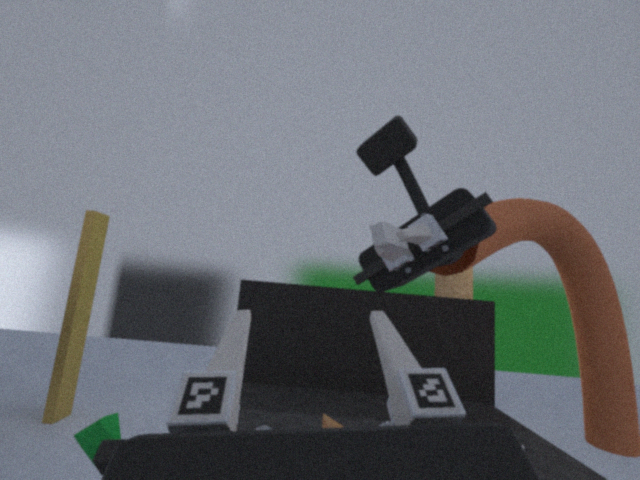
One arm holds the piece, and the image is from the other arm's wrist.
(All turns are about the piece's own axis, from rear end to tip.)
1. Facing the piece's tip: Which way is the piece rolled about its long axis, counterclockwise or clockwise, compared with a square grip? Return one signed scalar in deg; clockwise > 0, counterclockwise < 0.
16
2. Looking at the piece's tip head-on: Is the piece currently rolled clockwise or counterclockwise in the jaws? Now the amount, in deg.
Clockwise, 16 degrees
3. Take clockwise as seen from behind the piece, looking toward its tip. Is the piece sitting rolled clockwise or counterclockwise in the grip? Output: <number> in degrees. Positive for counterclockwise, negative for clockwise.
16
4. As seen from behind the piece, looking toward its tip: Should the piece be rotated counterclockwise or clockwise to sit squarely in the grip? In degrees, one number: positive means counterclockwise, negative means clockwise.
-16
